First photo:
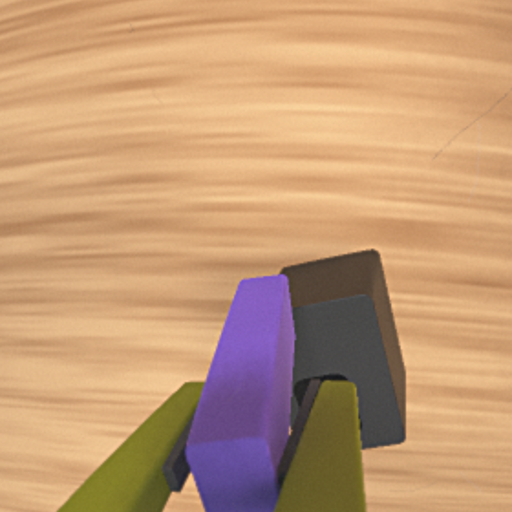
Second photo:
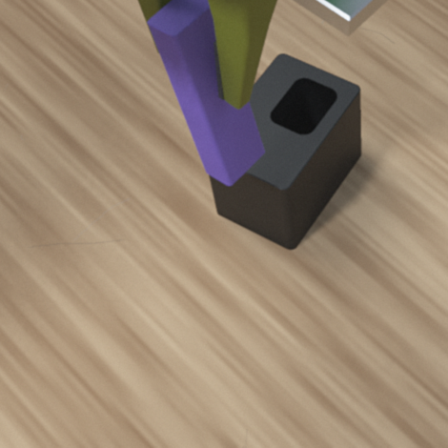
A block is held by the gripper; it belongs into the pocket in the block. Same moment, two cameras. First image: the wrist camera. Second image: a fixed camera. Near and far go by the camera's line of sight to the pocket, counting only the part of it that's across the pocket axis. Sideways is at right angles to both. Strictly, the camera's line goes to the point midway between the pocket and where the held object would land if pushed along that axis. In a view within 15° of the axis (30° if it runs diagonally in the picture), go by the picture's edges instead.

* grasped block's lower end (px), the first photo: (267, 310)
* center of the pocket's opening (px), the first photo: (328, 408)
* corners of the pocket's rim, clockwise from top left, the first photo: (289, 381), (346, 371), (365, 434), (311, 442)
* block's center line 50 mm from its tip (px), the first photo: (245, 435)
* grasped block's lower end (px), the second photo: (235, 161)
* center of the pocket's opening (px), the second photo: (303, 105)
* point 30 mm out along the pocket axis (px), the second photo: (298, 46)
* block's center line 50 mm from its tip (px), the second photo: (194, 46)
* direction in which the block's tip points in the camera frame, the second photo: [0.16, 0.62, 0.77]
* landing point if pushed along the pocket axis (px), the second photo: (241, 194)
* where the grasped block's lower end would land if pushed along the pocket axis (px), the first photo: (282, 281)
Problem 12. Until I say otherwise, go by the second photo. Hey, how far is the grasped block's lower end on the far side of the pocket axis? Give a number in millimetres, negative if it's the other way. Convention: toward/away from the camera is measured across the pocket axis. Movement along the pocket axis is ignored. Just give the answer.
-33.4
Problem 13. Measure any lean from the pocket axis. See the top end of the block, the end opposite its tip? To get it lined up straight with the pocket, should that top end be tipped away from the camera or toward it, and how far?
Toward the camera, 5.2 degrees.
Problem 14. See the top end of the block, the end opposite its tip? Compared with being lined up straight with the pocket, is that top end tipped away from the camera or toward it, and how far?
Away from the camera, 5.2 degrees.
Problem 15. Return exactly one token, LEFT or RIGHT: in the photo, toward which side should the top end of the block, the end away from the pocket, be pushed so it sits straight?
RIGHT
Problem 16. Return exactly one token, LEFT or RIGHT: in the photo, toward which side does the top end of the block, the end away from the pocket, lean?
LEFT
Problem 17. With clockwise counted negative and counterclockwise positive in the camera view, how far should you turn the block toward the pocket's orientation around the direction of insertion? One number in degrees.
+9.0°
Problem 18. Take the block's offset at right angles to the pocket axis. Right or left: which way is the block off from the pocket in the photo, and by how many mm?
Left, 24.3 mm
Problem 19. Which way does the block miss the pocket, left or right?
left
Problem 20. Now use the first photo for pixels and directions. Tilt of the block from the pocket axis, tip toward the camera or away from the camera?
away
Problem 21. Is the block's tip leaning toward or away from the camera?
It's leaning away from the camera.
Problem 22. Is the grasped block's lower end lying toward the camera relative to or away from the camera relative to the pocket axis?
toward
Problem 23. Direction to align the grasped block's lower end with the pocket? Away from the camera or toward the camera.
away
